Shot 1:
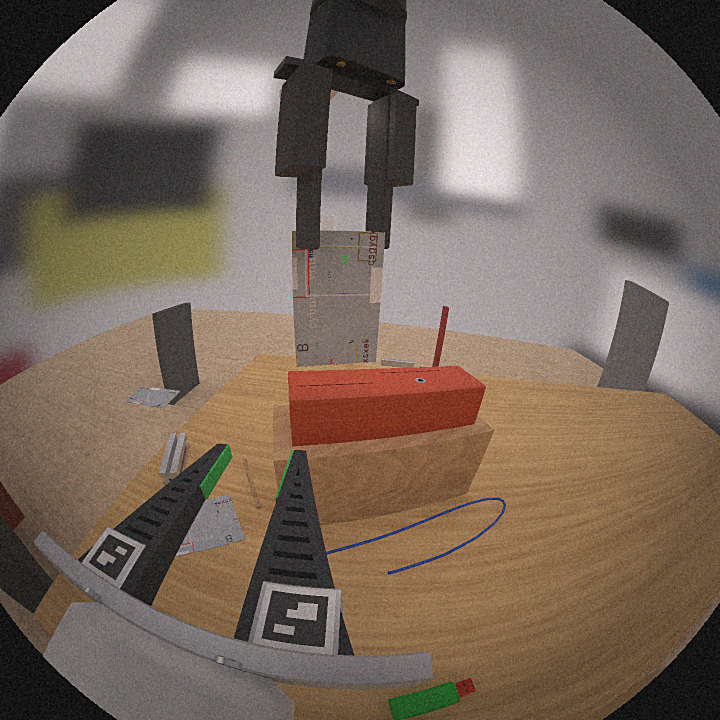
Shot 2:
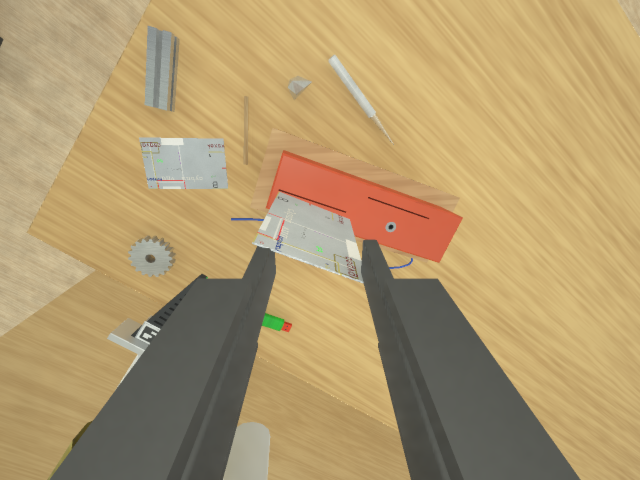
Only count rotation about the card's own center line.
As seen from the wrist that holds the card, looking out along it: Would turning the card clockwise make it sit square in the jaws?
no
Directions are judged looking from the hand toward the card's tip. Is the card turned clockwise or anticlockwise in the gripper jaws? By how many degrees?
clockwise, 22.2°
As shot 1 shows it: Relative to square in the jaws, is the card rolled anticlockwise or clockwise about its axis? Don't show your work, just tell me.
clockwise
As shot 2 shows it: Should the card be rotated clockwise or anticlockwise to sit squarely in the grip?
anticlockwise
